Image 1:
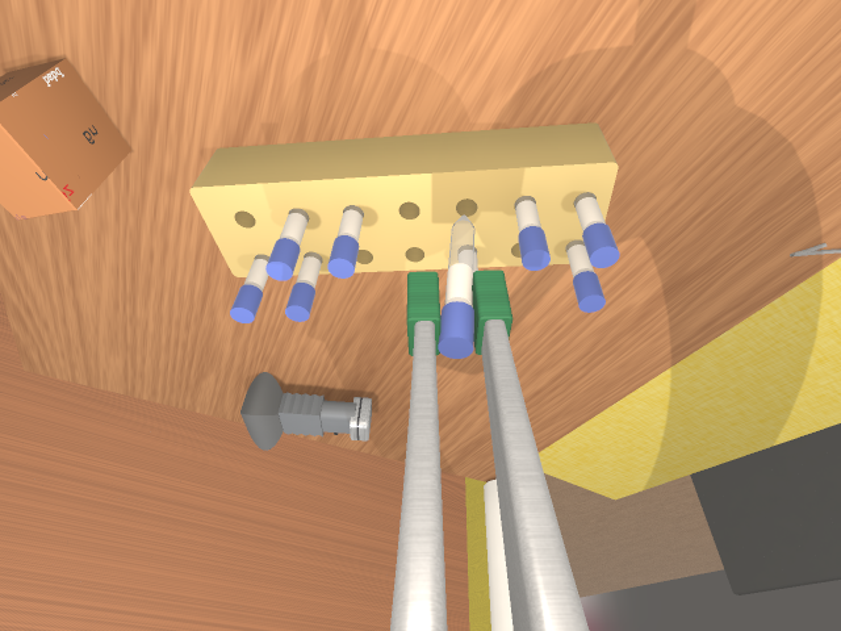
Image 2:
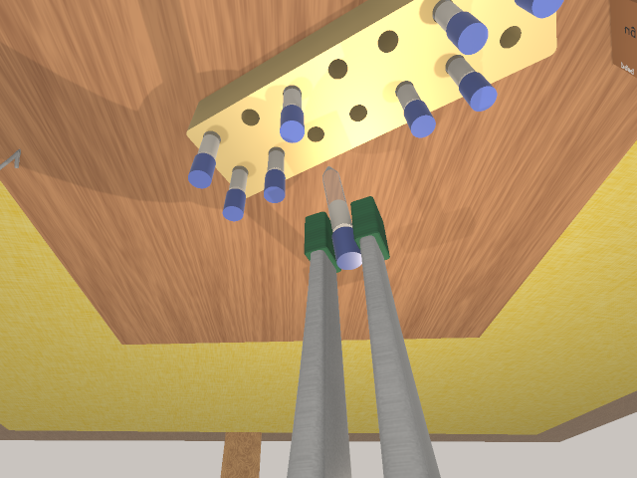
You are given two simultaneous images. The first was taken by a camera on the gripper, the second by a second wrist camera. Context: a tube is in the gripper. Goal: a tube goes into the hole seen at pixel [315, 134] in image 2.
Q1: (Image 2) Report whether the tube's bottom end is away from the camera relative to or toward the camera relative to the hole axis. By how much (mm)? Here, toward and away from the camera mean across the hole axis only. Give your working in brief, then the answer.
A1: Image 2: tip at x=328, y=168, hole at x=315, y=134
Image 1: tip at x=464, y=217, hole at x=466, y=207
Let g be the gap along the axis, d the offset away from image 2's camera, and s the offset to the right in image 2
s ≈ 5.1 mm
In image 2 it looks 17.6 mm out along the axis: 0.5 g + 0.87 d - 0.02 s = 17.6
In image 1 it looks 3.6 mm out along the axis: 0.57 g - 0.75 d - 0.33 s = 3.6
Solving: g = 20.5 mm, d = 8.6 mm
Final answer: away, 8.6 mm
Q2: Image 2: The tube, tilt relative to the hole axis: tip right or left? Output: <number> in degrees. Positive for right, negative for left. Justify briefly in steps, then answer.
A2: Tip at x=328, y=168
50 mm back along its center line: x=343, y=233
If it were straight, that would be at x=337, y=236
The difference has a component of 6.9 px right
At about 2.33 px/mm, that's 6.9 / 2.33 = 3.0 mm
Its rear end leans asin(3.0 / 50) = 3° that way, so its tip points left
Final answer: -3
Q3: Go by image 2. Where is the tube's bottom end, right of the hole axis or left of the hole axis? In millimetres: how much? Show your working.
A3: Tip at x=328, y=168, hole at x=315, y=134
Gap along the axis ≈ 20.5 mm
Pushed straight in, it lands at x=326, y=147
Its miss has a component of 9.1 px right
Scale that way ≈ 1.78 px/mm
Offset = 9.1 / 1.78 = 5.1 mm
Final answer: right, 5.1 mm
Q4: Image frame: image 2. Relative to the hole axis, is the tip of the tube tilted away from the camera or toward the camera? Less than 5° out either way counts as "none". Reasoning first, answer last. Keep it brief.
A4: Tip at x=328, y=168
50 mm back along its center line: x=343, y=233
If it were straight, that would be at x=337, y=236
The difference has a component of 1.8 px toward the camera
At about 1.61 px/mm, that's 1.8 / 1.61 = 1.1 mm
Its rear end leans asin(1.1 / 50) = 1° that way, so its tip points away from the camera
Final answer: none
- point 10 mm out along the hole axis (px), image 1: x=467, y=221
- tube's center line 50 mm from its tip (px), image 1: x=458, y=309
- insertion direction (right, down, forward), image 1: [0.04, -0.74, 0.67]
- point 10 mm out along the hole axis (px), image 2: x=316, y=144
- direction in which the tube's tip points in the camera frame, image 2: [-0.11, -0.70, 0.70]
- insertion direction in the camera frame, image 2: [-0.05, -0.72, 0.69]
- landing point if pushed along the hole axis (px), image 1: x=462, y=188
